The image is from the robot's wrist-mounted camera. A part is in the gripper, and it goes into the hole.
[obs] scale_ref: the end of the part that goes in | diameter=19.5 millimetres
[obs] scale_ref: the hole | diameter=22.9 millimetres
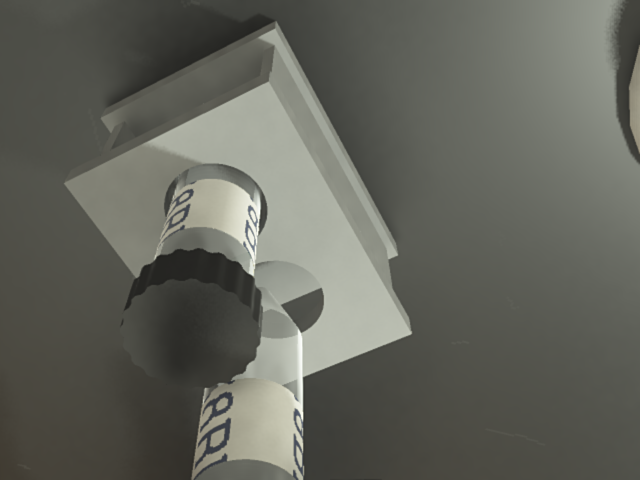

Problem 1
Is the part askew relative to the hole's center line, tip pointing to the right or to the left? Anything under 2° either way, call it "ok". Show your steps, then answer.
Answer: Tip at (260, 295)
50 mm back along its center line: (249, 457)
If it were straight, that would be at (246, 456)
The difference has a component of 3.2 px to the right
At about 5.52 px/mm, that's 3.2 / 5.52 = 0.6 mm
Its tail end leans asin(0.6 / 50) = 1° that way, so its tip points to the left
Answer: ok
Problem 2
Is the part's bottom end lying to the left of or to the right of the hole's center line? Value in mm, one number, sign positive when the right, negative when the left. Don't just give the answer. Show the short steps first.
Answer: Tip at (260, 295), hole at (276, 300)
Gap along the axis ≈ 1.6 mm
Pushed straight in, it lands at (260, 291)
Its miss has a component of 16.1 px to the left
Scale that way ≈ 4.22 px/mm
Offset = 16.1 / 4.22 = 3.8 mm
Answer: -3.8
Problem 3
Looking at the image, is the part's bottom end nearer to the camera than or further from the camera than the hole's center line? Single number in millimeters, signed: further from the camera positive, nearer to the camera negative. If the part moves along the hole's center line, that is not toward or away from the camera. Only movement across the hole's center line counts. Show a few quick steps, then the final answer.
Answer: Tip at (260, 295), hole at (276, 300)
Gap along the axis ≈ 1.6 mm
Pushed straight in, it lands at (260, 291)
Its miss has a component of 8.4 px nearer to the camera
Scale that way ≈ 3.43 px/mm
Offset = 8.4 / 3.43 = 2.4 mm
Answer: -2.4
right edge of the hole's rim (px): (323, 304)
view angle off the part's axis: 36°
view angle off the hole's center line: 36°
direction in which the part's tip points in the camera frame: [-0.02, -0.53, 0.85]
